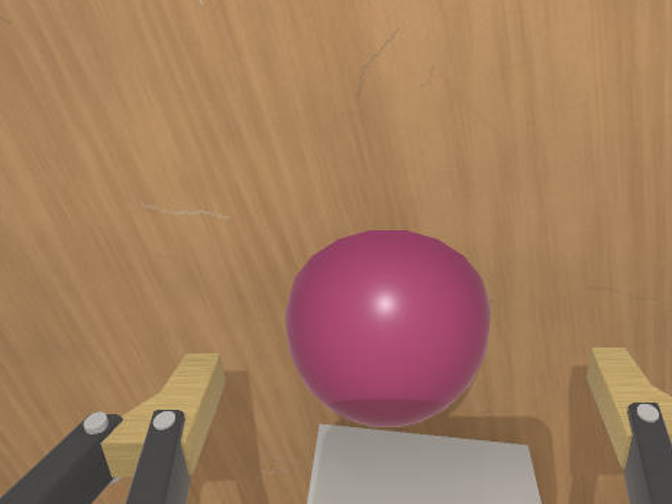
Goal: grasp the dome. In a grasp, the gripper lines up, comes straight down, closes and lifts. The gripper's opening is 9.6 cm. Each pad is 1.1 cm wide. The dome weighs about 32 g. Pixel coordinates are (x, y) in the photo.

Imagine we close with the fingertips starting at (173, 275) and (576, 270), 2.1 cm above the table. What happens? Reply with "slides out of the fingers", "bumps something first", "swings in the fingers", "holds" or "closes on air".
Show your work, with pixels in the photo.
Way in: clear.
Between the pads: nothing. They close 0.4 cm to the side of it.
Answer: closes on air
